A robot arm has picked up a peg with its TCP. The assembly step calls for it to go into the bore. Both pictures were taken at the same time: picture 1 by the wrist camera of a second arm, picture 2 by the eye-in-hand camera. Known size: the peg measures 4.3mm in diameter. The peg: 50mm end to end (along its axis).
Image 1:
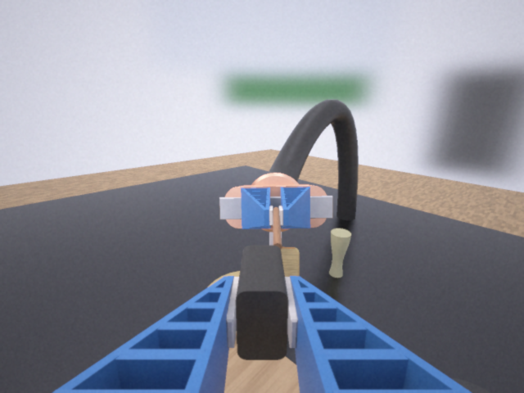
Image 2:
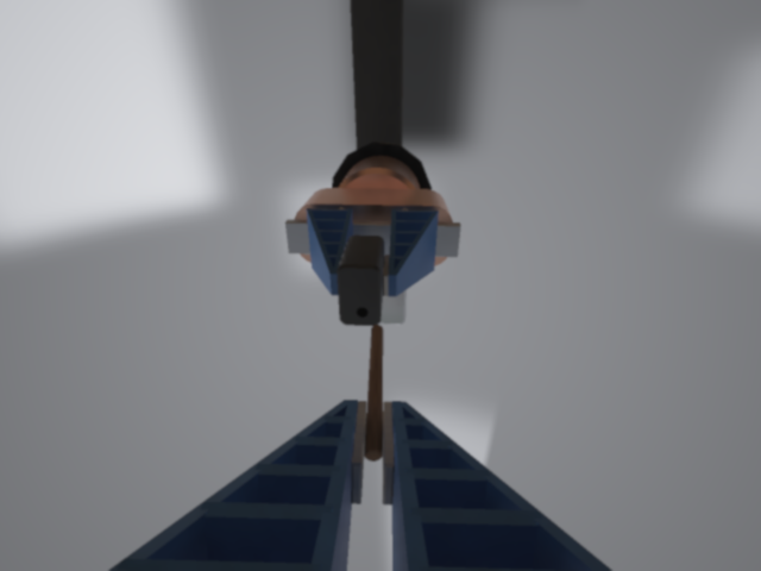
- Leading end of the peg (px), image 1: [277, 246]
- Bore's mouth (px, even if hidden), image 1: [264, 258]
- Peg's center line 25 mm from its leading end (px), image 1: [276, 225]
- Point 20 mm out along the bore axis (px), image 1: [263, 238]
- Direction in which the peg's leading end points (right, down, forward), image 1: [-0.04, 0.29, -0.96]
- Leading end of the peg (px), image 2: [377, 329]
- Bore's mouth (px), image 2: [362, 312]
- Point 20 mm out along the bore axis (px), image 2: [356, 344]
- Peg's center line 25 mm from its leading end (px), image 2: [375, 379]
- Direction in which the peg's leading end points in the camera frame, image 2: [0.01, -0.48, 0.88]
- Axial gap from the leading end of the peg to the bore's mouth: 11.2 mm
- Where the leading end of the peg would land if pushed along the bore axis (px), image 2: [378, 312]
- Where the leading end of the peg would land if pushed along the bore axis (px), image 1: [279, 258]
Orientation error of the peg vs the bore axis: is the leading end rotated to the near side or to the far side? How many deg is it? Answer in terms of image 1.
Far side, 1°
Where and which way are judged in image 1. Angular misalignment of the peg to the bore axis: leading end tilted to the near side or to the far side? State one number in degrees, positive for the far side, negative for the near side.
1
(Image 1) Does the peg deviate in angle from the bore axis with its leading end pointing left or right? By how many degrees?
Left, 2°
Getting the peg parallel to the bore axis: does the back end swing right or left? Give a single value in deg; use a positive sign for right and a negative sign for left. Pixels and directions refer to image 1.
-2
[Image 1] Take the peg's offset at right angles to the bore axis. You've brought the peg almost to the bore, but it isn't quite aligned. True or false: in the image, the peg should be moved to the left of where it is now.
True
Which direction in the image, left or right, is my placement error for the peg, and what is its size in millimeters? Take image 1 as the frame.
Right, 6.3 mm
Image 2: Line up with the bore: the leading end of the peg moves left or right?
Left
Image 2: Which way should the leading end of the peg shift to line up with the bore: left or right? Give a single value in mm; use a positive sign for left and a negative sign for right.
6.2
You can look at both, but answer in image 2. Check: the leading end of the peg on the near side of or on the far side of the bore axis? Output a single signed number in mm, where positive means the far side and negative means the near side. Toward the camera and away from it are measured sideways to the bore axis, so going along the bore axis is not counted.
-0.9
